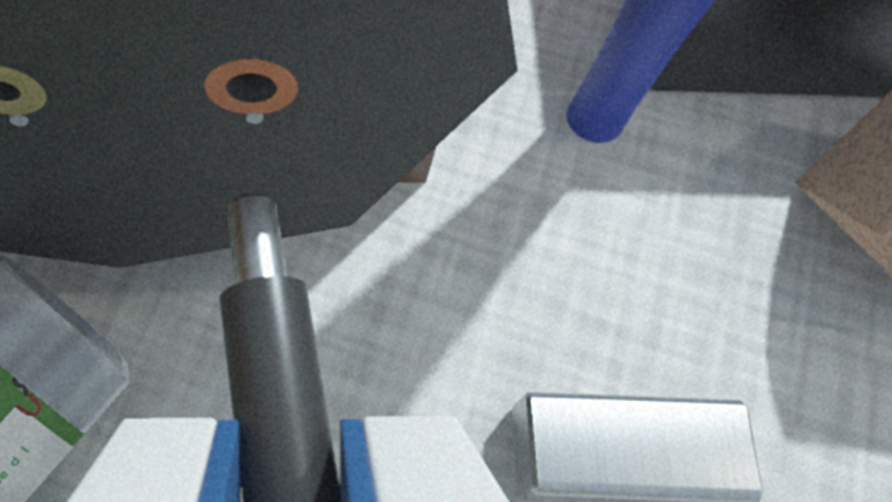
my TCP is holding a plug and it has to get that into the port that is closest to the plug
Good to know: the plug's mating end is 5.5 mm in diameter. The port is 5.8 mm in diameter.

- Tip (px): (250, 201)
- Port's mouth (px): (251, 88)
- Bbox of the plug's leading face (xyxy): [233, 193, 267, 209]
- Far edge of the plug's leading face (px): (250, 209)
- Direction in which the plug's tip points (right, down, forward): [-0.15, -0.90, 0.40]
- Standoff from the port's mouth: 12 mm
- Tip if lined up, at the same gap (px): (249, 185)
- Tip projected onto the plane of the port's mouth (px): (252, 106)
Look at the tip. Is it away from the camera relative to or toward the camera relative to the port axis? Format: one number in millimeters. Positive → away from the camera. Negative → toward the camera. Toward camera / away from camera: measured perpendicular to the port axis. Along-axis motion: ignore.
+4
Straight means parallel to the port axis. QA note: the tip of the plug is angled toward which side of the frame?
Left
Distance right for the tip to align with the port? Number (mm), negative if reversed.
0
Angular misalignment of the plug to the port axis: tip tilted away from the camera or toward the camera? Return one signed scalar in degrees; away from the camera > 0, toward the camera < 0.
+1
